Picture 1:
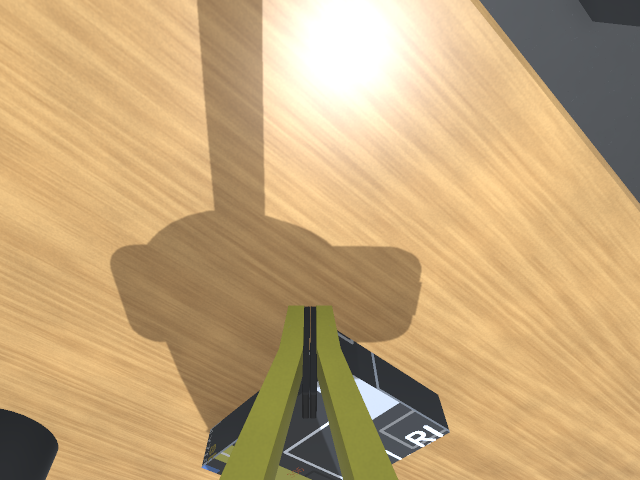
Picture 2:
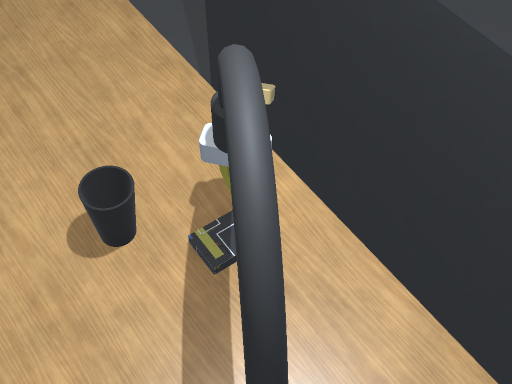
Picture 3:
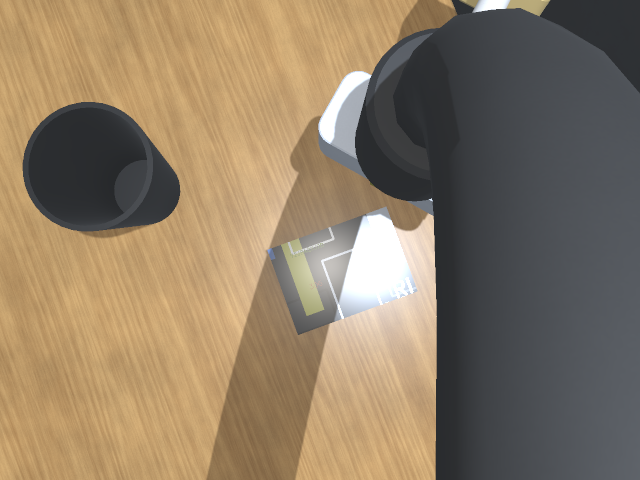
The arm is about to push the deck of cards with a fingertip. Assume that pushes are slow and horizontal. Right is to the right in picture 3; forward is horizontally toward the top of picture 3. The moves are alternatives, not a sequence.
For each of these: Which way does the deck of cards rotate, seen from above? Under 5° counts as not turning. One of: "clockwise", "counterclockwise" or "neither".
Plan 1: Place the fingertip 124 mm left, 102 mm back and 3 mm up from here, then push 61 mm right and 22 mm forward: neither
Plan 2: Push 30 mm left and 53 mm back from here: clockwise
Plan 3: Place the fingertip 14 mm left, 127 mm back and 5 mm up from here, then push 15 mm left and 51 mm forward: neither
